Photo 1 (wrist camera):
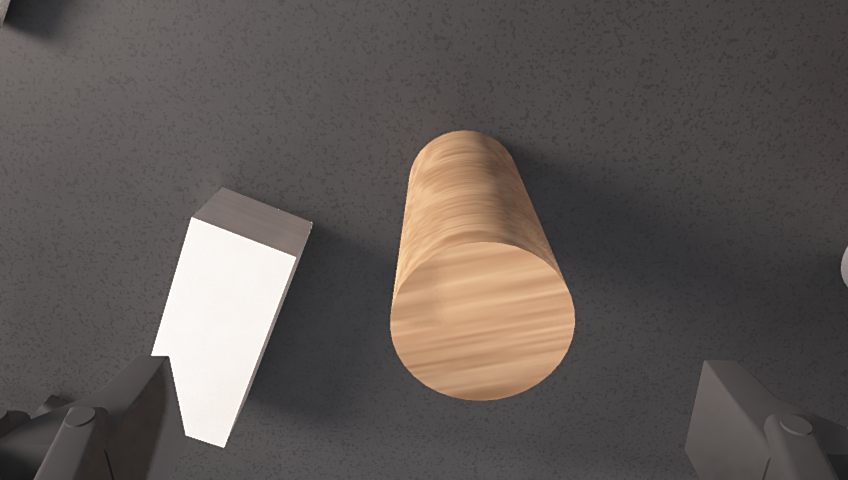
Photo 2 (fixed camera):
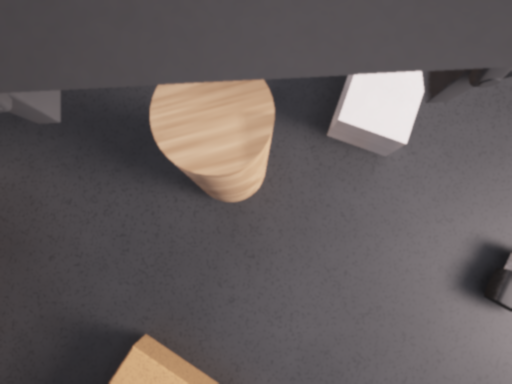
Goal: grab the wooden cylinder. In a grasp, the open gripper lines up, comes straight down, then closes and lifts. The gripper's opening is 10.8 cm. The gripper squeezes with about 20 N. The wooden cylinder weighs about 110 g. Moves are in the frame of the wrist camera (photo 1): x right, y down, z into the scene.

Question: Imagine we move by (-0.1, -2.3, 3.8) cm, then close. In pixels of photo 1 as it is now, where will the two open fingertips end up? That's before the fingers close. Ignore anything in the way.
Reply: (233, 279) and (628, 282)

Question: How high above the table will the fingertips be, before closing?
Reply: 9.5 cm

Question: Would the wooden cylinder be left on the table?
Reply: No.

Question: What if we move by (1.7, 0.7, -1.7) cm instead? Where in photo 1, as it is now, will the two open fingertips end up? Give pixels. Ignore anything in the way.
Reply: (233, 462) and (831, 469)

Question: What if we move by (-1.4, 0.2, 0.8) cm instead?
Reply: (129, 401) and (612, 406)
